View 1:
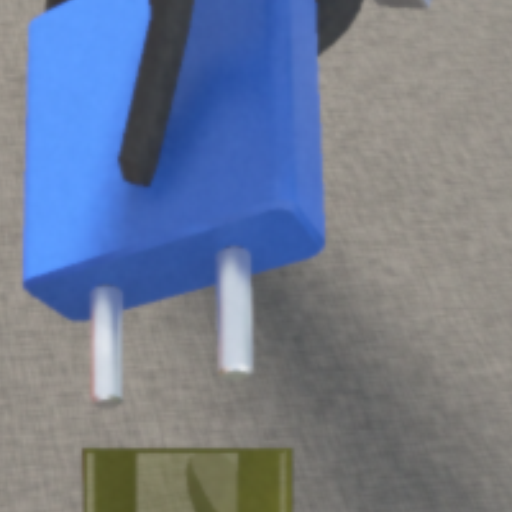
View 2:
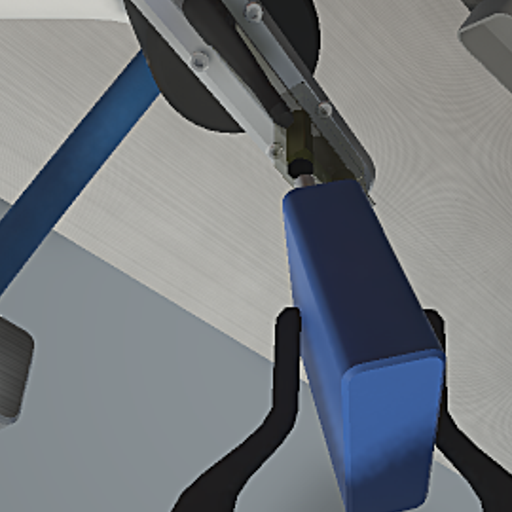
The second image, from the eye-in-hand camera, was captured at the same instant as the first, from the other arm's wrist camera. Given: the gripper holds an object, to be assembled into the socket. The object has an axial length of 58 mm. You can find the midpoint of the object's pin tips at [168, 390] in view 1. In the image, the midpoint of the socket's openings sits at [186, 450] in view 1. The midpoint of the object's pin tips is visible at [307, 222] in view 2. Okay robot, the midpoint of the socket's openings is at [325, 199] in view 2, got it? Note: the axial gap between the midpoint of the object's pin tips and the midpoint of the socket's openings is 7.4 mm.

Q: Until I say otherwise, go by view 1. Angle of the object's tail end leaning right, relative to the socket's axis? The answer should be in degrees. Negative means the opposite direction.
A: -1

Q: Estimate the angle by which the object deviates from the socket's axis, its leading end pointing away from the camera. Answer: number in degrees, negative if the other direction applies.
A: -13

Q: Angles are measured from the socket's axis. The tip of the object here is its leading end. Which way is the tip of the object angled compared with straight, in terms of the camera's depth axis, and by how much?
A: Toward the camera, 13°

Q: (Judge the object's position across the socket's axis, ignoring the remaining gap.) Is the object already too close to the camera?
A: Yes

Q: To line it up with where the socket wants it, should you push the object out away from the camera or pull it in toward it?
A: Push out

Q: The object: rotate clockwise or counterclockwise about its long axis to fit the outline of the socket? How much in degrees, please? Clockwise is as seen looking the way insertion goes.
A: counterclockwise, 30 degrees

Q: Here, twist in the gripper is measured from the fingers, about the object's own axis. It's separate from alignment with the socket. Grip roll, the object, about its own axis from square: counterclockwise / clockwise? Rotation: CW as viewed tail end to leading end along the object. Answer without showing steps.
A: counterclockwise
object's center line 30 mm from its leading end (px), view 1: [166, 177]
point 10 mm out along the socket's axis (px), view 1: [187, 373]
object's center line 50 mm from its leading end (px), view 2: [376, 409]
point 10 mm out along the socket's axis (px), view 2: [327, 232]
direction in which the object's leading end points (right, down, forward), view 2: [-0.23, -0.70, 0.67]
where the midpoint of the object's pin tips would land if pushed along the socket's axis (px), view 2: [306, 197]
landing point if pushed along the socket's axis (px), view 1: [168, 448]

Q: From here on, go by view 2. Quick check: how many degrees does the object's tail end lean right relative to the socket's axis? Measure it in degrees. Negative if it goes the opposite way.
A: 11

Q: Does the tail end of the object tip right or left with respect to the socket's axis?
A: right
